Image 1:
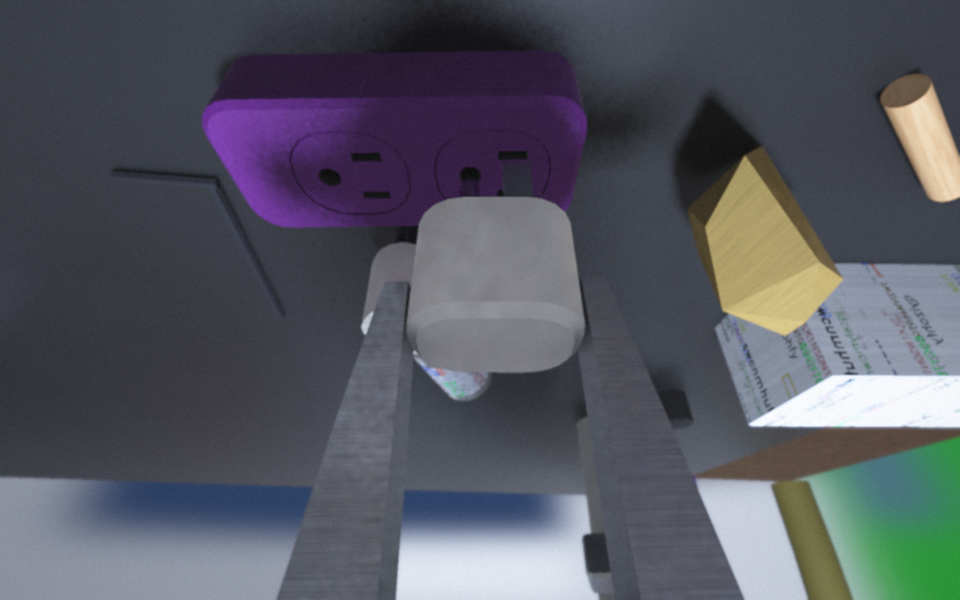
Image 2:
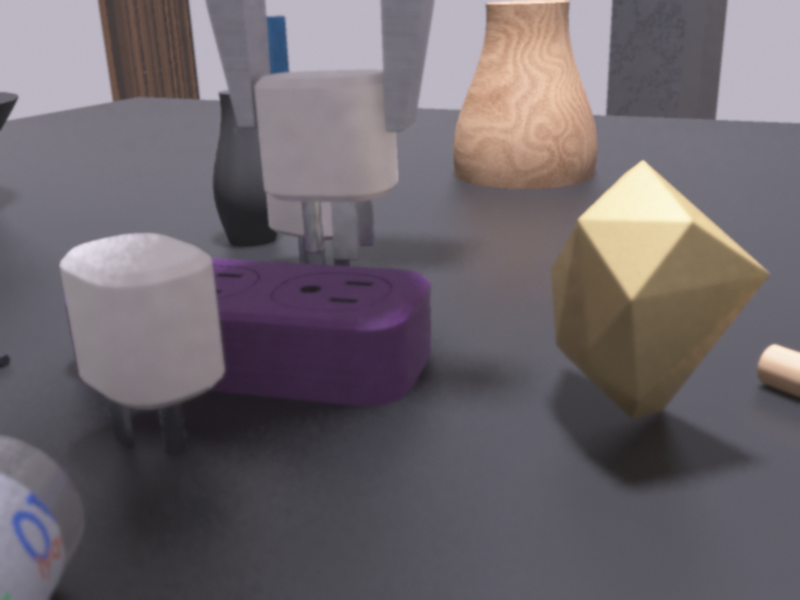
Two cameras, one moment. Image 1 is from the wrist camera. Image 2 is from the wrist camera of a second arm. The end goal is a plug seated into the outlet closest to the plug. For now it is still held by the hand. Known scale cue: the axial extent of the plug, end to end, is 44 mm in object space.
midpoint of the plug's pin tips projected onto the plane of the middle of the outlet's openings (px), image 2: (338, 284)
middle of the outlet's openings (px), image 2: (331, 290)
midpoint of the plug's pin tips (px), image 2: (336, 251)

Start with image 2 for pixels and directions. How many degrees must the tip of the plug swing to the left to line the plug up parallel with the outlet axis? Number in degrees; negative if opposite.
1

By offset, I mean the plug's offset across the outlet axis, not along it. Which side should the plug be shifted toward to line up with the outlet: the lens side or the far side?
the lens side

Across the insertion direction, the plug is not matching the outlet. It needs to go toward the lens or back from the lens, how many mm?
Toward the lens, 4.2 mm.
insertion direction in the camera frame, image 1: [-0.01, -0.83, 0.56]

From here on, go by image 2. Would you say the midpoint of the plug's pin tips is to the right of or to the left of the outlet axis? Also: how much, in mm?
1.8 mm right
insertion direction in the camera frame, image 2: [0.03, 0.94, 0.35]
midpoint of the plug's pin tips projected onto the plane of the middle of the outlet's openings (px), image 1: (493, 161)
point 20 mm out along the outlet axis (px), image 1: (494, 232)
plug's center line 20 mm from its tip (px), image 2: (330, 174)
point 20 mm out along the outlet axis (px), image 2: (327, 214)
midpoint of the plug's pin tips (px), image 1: (494, 185)
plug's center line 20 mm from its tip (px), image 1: (494, 248)
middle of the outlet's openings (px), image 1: (492, 175)

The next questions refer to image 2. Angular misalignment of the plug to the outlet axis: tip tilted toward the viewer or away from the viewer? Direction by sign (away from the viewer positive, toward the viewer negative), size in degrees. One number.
-1

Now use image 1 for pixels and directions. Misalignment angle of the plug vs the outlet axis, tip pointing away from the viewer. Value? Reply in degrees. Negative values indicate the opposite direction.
1
